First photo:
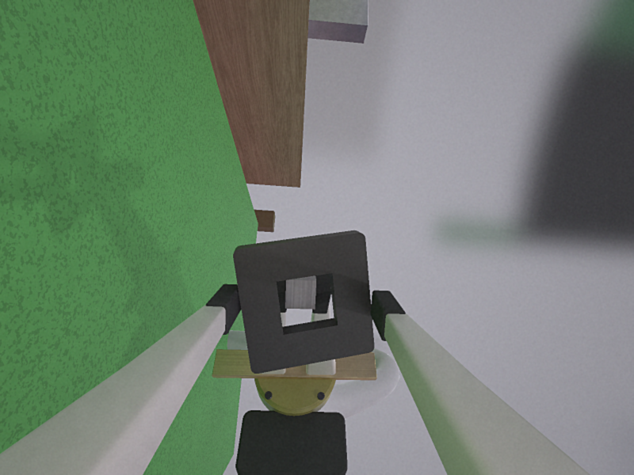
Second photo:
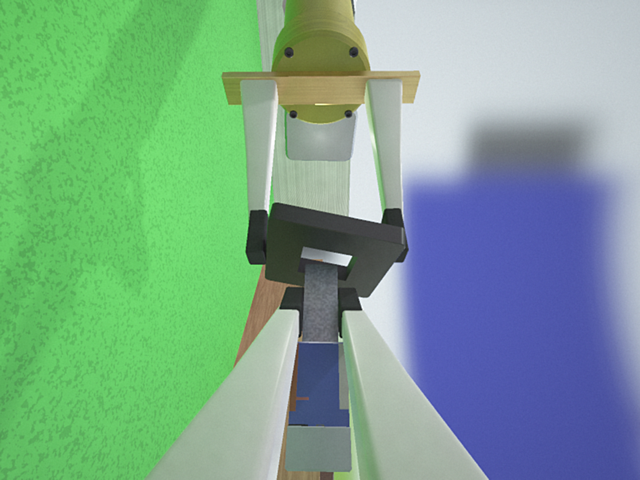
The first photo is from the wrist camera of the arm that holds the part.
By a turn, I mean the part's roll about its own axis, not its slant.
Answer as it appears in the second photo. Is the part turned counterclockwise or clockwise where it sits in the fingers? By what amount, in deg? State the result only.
9 degrees clockwise
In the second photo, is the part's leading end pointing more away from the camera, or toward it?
Toward
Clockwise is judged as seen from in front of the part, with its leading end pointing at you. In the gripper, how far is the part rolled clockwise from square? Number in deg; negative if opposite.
9
